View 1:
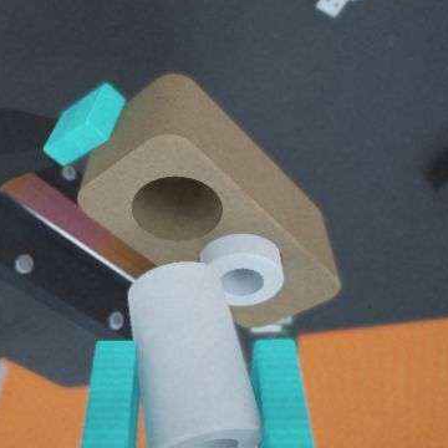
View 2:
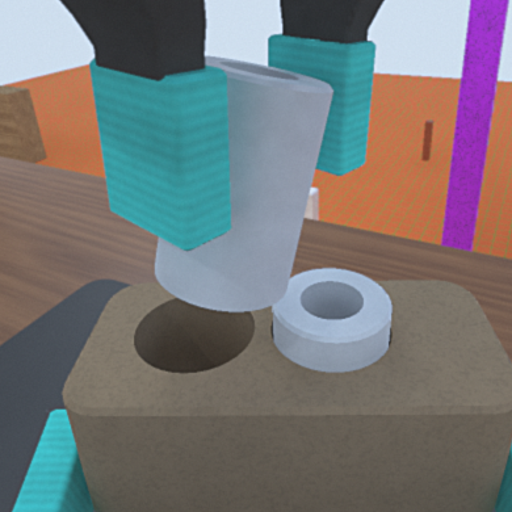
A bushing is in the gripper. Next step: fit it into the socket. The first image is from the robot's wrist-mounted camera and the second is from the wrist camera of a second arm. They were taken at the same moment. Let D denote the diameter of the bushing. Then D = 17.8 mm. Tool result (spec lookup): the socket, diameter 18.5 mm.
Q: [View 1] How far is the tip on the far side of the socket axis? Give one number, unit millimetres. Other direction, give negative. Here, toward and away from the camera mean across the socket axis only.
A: 7.5
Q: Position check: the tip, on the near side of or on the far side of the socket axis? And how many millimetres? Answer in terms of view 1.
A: 7.5 mm to the far side
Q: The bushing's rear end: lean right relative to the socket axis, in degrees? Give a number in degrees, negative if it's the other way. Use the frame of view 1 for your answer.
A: 13
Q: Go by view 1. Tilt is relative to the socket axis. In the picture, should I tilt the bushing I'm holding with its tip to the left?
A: No
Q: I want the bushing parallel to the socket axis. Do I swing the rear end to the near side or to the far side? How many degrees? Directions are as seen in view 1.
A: 5° to the near side
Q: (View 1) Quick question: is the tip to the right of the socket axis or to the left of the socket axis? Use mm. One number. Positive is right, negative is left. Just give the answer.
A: 0.4
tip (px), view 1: (174, 289)
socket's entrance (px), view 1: (177, 210)
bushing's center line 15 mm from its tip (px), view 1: (191, 369)
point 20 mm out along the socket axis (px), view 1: (172, 295)
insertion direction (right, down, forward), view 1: [0.03, -0.60, 0.80]
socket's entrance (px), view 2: (195, 329)
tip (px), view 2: (222, 274)
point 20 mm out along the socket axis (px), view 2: (182, 213)
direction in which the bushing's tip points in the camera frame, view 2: [-0.20, 0.92, 0.33]
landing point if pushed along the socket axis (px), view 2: (228, 351)
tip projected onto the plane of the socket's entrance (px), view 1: (177, 235)
